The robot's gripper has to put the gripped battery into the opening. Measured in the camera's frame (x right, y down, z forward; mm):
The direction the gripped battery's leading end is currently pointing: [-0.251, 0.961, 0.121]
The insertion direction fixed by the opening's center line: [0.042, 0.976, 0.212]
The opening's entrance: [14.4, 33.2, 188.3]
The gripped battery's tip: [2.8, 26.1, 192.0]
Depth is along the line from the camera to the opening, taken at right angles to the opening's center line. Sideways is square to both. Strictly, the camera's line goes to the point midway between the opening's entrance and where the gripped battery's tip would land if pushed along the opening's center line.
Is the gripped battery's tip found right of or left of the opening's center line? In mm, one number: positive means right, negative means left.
-11

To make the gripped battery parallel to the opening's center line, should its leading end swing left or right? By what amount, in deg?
right, 17 deg

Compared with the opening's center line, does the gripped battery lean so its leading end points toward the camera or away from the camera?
toward

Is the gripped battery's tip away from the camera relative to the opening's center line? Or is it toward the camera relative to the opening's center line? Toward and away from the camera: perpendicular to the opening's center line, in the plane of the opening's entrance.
away
